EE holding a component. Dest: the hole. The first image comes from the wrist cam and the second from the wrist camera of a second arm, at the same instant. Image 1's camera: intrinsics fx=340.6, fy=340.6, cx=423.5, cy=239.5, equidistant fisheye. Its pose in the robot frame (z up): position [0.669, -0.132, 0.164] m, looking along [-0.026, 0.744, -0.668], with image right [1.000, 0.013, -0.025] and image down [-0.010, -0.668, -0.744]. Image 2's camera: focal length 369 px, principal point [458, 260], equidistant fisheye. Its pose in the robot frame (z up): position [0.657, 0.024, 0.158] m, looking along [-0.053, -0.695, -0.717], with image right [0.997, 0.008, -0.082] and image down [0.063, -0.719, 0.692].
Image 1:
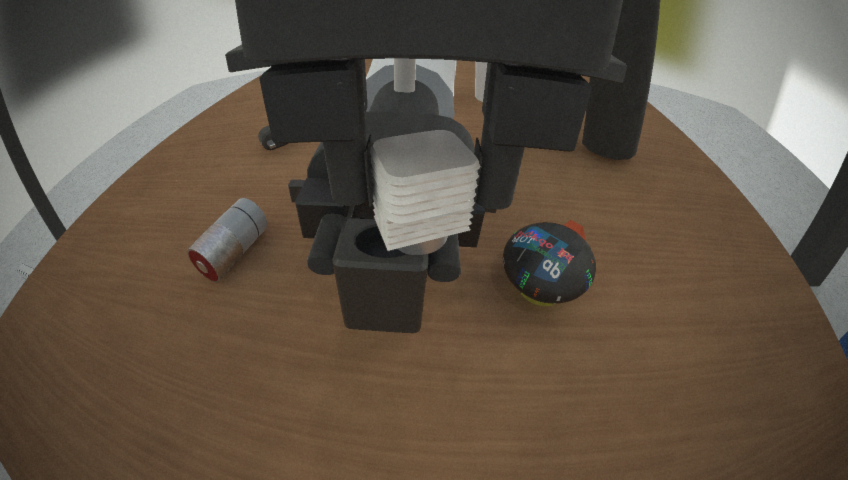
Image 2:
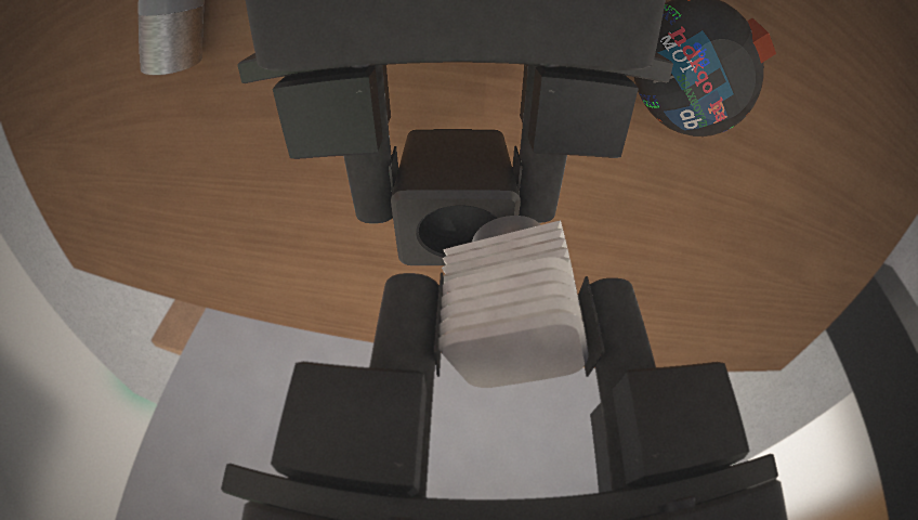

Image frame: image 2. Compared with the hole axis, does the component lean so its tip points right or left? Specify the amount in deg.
2.7° right

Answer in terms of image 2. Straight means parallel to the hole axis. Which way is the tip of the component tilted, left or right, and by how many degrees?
Right, 2.7 degrees

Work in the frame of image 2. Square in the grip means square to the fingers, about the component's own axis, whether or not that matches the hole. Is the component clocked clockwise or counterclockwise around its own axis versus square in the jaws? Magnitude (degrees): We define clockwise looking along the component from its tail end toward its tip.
21.4° counterclockwise

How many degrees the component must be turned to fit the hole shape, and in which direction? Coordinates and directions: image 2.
21.5° clockwise

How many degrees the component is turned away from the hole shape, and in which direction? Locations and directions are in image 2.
21.5° counterclockwise

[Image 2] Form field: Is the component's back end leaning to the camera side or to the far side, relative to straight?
The back end leans 3.2° to the far side.

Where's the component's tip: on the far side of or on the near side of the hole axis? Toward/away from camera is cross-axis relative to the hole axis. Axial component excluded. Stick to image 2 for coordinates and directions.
Far side

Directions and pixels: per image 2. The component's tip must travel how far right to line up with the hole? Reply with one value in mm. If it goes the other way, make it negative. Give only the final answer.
-13

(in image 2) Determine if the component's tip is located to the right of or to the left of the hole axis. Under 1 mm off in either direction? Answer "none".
Right

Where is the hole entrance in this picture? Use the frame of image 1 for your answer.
[385, 239]

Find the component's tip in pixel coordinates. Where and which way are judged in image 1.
[421, 240]

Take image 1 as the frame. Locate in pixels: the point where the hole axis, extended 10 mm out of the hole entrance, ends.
[385, 218]

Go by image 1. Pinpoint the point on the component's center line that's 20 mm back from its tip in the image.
[422, 196]

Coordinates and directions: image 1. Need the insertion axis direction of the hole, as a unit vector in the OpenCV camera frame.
[-0.07, 0.75, 0.66]

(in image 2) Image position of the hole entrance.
[460, 234]

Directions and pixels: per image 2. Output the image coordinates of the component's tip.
[508, 236]

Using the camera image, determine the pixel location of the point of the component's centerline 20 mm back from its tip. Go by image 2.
[512, 295]

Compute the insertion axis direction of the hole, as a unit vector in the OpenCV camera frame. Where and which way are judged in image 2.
[-0.01, -0.69, 0.72]

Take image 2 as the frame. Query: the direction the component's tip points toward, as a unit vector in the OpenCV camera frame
[0.03, -0.73, 0.68]

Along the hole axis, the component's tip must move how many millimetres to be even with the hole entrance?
1 mm

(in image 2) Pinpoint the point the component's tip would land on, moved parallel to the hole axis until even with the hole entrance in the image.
[507, 234]

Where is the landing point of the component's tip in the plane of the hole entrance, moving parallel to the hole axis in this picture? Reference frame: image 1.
[420, 241]

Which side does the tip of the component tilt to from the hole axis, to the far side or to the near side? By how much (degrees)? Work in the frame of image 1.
3.5° to the far side
